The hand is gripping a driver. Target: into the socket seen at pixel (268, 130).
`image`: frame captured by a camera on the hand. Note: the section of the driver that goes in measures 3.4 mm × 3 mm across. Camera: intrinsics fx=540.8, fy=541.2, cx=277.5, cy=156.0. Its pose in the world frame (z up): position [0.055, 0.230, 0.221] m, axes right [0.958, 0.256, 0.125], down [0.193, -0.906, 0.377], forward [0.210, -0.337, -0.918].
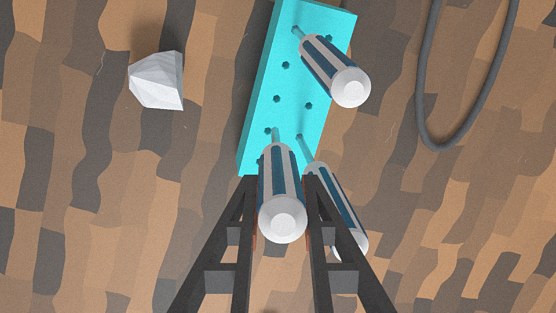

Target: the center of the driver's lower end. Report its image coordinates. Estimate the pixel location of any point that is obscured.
[274, 130]
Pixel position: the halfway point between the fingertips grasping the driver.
[280, 181]
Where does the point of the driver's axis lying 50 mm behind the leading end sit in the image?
[277, 161]
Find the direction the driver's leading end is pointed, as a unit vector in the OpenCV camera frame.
[-0.02, -0.24, 0.97]
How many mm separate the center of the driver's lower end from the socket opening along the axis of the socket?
31.4 mm
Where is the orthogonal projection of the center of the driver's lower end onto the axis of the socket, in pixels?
[276, 155]
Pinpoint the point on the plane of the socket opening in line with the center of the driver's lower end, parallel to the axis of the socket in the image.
[266, 107]
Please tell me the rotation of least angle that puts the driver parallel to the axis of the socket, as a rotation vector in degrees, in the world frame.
[6, 8, 0]
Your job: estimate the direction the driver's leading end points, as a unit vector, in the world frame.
[0.13, -0.11, -0.98]
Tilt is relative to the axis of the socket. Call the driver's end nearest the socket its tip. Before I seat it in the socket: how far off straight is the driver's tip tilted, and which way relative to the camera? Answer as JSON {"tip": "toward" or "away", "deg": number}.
{"tip": "away", "deg": 10}
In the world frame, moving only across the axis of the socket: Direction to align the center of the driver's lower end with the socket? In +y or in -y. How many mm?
-y, 10.8 mm
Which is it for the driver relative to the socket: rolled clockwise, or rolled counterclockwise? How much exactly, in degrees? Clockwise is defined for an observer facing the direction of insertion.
Unclear from this view: somewhere between 10° clockwise and 24° counterclockwise. A closer look or another angle would help.
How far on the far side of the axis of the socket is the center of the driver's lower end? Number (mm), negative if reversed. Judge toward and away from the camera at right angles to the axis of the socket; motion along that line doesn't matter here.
-10.9
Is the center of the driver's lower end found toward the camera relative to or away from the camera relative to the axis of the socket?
Toward
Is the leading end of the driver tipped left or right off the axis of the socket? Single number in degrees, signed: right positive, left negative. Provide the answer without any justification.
3
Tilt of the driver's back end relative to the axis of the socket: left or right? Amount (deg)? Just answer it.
Left, 3°
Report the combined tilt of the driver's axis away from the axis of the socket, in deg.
10°
